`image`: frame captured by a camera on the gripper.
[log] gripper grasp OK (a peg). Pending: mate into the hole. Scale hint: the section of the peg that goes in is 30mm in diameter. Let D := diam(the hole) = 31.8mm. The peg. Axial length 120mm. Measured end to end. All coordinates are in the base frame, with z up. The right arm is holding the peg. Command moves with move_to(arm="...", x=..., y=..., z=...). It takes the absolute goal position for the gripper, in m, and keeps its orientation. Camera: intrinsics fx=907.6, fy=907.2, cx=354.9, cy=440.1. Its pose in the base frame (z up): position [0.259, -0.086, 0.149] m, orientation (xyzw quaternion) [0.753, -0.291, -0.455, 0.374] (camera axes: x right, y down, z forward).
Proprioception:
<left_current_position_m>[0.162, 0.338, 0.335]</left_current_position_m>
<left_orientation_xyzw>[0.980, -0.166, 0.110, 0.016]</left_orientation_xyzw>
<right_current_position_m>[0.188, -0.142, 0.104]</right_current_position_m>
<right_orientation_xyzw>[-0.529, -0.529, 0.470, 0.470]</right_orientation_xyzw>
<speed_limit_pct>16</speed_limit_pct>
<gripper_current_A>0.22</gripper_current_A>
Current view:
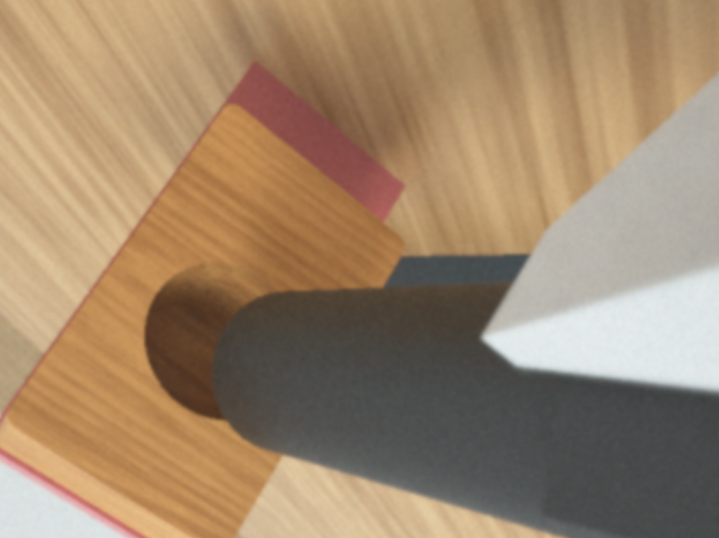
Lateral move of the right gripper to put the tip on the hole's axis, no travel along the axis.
move_to(arm="right", x=0.188, y=-0.131, z=0.102)
